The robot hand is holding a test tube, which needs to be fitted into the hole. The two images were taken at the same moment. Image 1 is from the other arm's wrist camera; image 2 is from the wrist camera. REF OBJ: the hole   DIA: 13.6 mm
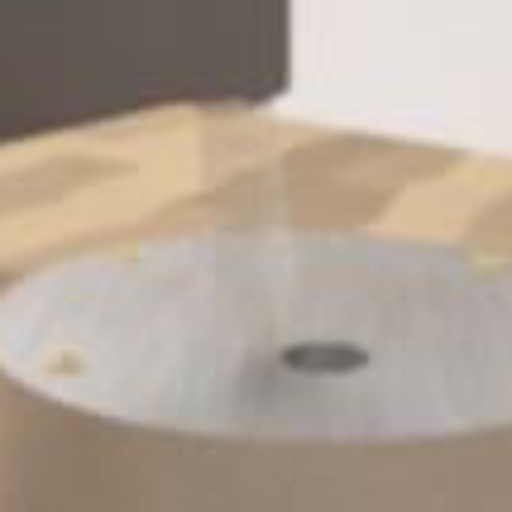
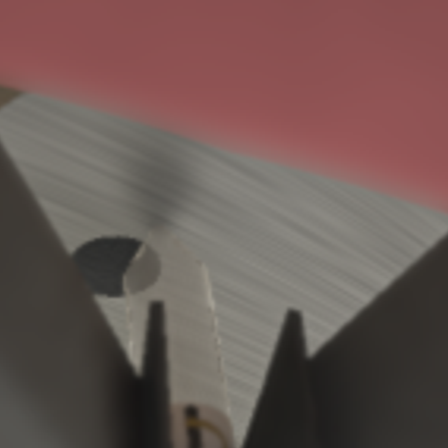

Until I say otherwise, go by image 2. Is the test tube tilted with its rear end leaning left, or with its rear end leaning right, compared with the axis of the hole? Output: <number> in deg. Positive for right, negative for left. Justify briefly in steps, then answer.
Tip at [160, 233]
30 mm back along its center line: [180, 390]
If it were straight, that would be at [171, 403]
The difference has a component of 8.7 px right
At about 8.29 px/mm, that's 8.7 / 8.29 = 1.0 mm
Its rear end leans asin(1.0 / 30) = 2° that way, so its tip points left
Answer: +2
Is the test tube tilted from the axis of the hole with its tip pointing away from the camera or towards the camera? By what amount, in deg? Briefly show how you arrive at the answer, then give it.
Tip at [160, 233]
30 mm back along its center line: [180, 390]
If it were straight, that would be at [171, 403]
The difference has a component of 11.9 px towards the camera
At about 4.65 px/mm, that's 11.9 / 4.65 = 2.6 mm
Its rear end leans asin(2.6 / 30) = 5° that way, so its tip points away from the camera
Answer: 5° away
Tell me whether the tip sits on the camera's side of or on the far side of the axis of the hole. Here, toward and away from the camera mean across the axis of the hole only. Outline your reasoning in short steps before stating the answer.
Image 2: tip at [160, 233], hole at [114, 267]
Image 1: tip at [258, 351], hole at [324, 356]
Let g be the gap along the axis, d the offset away from image 2's camera, and s the offset to the right in image 2
s ≈ 6.6 mm
In image 2 it looks -4.9 mm out along the axis: 0.73 g + 0.68 d - 0.02 s = -4.9
In image 1 it looks -9.8 mm across the axis (right is positive): 0.81 d - 0.59 s = -9.8
Solving: g = 0.3 mm, d = -7.3 mm
Answer: camera's side
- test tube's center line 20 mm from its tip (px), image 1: [246, 221]
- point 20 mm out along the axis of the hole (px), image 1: [327, 225]
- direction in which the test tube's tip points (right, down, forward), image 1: [0.10, 0.94, 0.32]
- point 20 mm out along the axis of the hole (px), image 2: [117, 373]
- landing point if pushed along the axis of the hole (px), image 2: [159, 231]
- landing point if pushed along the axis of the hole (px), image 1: [258, 352]
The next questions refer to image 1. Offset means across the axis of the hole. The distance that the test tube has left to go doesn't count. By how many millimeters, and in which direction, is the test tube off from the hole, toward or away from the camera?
1.3 mm away from the camera
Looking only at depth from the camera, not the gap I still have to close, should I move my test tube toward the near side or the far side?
Toward the near side.
